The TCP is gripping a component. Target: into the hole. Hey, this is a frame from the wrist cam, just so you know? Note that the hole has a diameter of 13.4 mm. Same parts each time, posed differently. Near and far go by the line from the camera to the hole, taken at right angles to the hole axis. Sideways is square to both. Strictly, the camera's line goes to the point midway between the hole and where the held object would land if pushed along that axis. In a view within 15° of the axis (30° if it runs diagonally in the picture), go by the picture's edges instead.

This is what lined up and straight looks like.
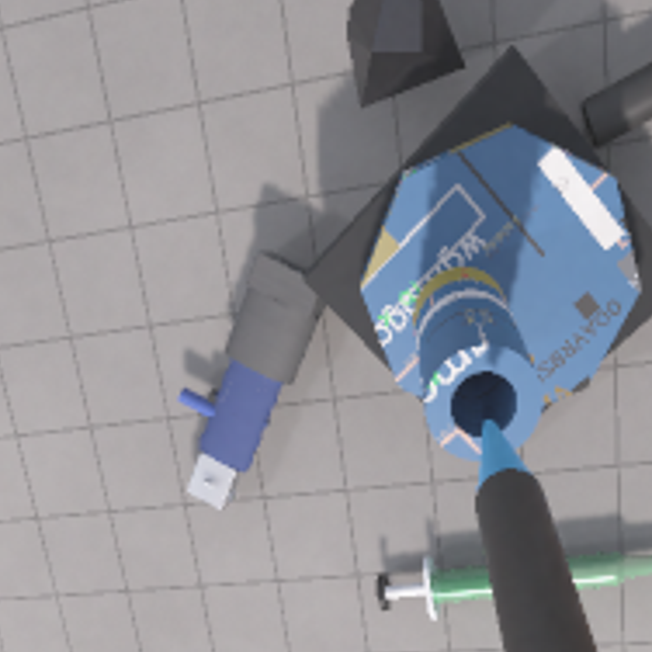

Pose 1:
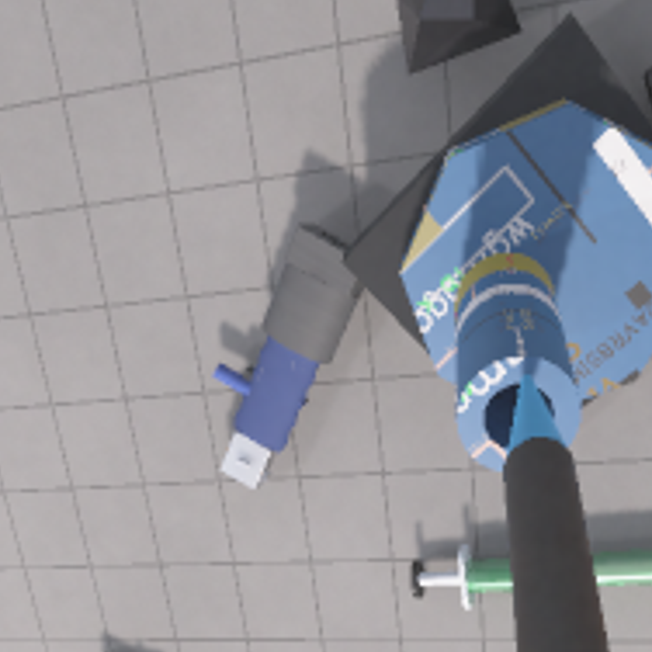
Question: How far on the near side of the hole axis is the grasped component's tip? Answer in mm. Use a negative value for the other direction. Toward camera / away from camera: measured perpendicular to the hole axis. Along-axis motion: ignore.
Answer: 7

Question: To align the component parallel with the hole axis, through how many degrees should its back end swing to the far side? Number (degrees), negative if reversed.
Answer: -1

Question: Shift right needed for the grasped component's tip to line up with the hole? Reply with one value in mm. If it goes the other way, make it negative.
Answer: -2
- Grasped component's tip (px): (526, 379)
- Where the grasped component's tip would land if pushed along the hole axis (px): (526, 379)

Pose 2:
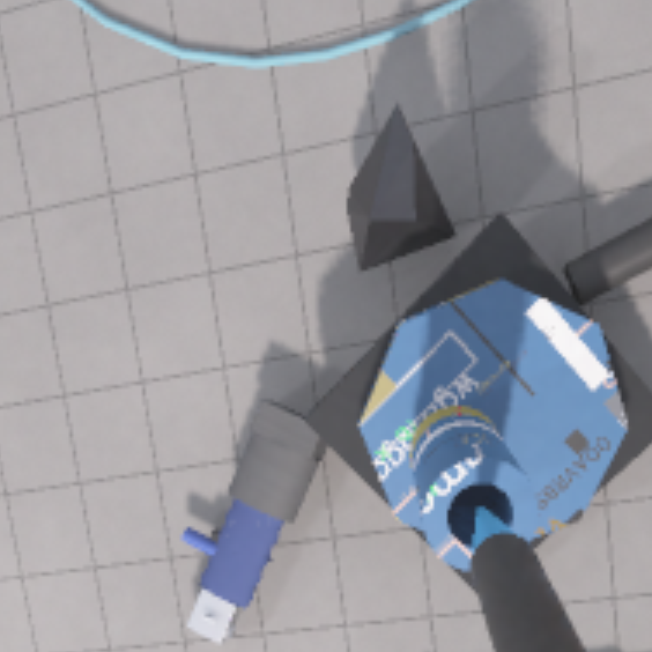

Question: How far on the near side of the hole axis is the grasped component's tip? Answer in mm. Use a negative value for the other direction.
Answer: 1

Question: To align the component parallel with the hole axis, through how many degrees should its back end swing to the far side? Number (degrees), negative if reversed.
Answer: 0

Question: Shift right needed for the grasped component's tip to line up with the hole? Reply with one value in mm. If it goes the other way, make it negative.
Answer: -1
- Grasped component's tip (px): (481, 512)
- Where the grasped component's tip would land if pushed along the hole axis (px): (480, 509)

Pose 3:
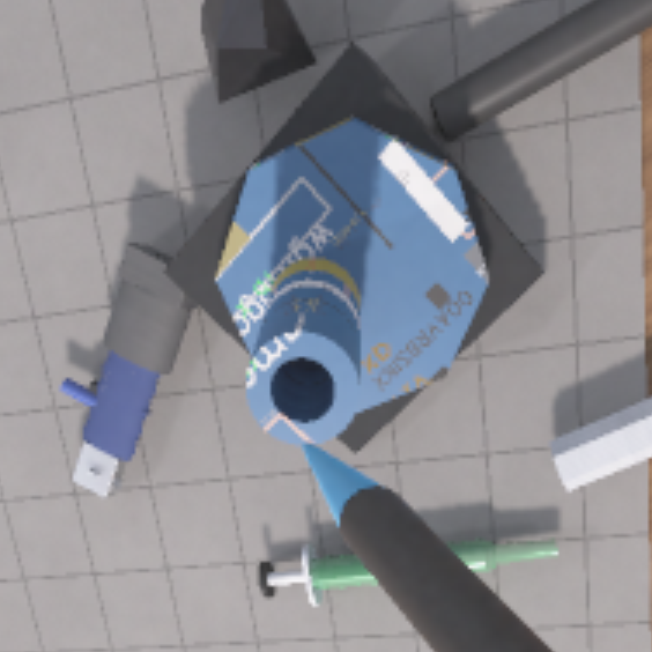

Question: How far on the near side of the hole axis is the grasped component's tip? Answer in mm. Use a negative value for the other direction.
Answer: -2

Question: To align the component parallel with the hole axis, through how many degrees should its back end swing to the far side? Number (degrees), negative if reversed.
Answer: 5

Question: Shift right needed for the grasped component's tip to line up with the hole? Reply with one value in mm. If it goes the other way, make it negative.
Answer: -2
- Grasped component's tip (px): (307, 447)
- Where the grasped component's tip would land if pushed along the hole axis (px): (313, 402)

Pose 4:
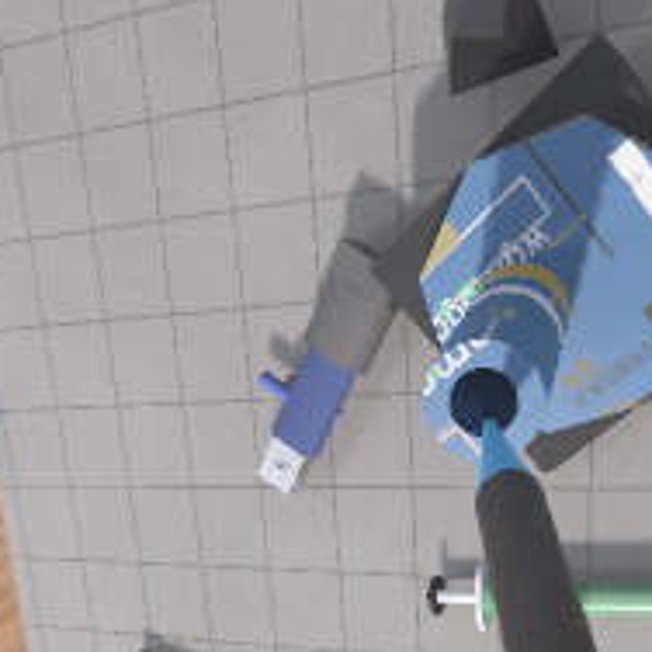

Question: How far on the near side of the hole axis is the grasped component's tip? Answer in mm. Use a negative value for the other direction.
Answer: -3

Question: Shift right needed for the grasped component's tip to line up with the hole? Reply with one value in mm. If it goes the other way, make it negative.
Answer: -2
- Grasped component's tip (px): (488, 424)
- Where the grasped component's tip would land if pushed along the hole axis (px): (489, 422)

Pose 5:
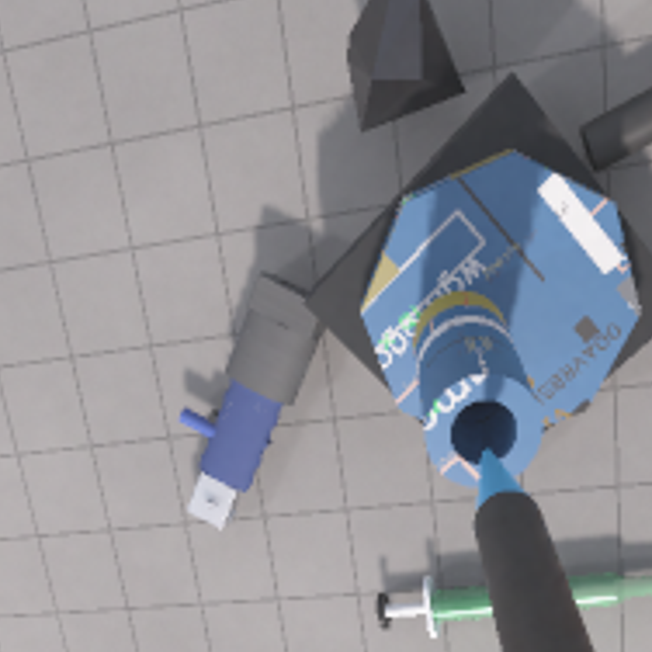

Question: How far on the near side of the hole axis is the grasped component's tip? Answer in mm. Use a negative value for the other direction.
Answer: -1

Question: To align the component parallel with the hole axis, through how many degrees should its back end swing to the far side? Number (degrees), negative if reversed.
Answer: 3

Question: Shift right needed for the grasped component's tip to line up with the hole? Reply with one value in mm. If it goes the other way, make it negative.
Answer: 0
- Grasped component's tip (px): (487, 454)
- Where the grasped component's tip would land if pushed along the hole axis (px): (483, 439)

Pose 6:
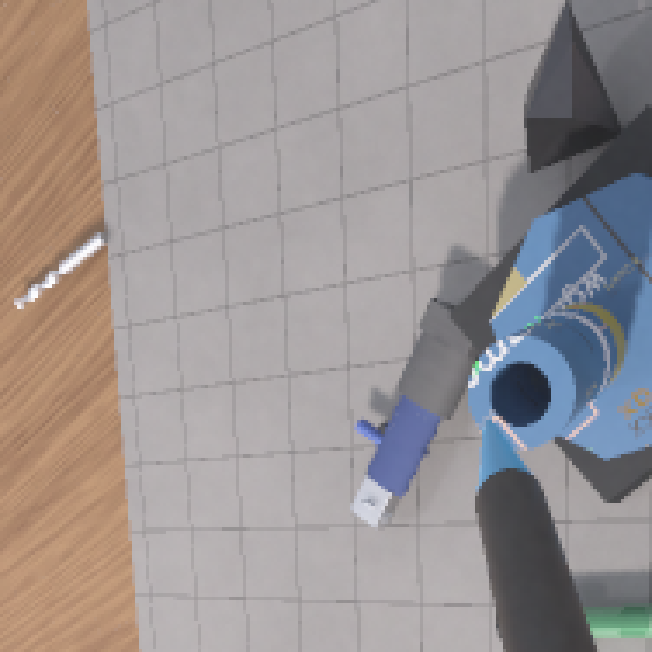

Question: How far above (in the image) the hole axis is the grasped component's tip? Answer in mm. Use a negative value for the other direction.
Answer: -1

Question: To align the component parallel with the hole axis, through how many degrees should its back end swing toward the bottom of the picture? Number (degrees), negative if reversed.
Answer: -8

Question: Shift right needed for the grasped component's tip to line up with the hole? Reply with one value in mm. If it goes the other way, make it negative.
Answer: -1
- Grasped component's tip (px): (488, 424)
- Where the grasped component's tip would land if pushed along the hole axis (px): (524, 397)

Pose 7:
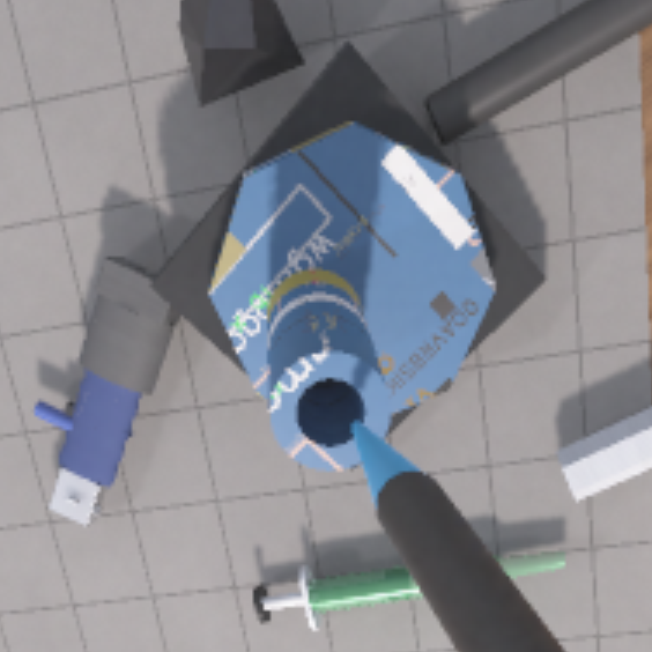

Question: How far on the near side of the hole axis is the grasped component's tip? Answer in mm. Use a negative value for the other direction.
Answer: -1

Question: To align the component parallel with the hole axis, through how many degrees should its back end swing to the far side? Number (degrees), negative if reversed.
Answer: -2

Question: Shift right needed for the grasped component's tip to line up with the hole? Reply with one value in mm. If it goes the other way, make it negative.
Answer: -4
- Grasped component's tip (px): (356, 426)
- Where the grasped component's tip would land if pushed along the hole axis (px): (353, 414)
